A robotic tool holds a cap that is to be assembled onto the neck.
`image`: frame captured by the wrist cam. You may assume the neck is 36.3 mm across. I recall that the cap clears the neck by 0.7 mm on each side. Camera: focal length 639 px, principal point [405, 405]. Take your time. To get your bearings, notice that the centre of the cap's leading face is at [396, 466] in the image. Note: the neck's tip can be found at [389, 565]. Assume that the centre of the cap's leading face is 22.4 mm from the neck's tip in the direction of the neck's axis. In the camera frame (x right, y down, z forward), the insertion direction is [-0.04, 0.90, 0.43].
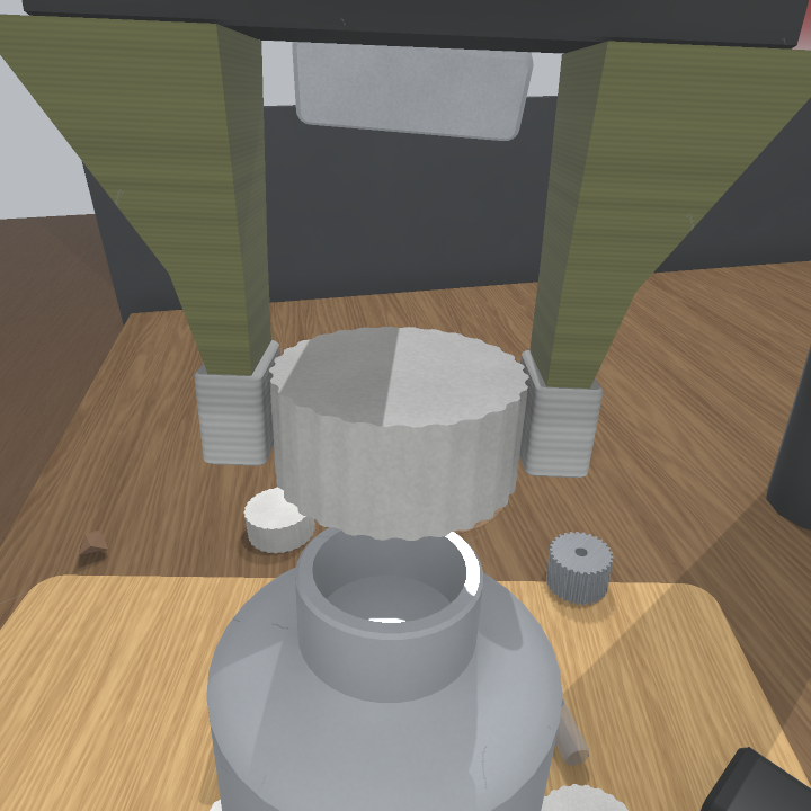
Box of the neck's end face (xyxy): [299, 513, 479, 632]
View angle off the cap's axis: 58.8°
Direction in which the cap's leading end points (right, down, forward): [-0.03, 0.90, 0.43]
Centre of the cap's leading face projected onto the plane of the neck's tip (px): [392, 565]
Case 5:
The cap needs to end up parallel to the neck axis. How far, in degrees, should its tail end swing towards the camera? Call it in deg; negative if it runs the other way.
0.0
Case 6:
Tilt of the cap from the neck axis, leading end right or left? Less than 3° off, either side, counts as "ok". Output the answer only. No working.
ok
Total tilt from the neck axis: 0.3°
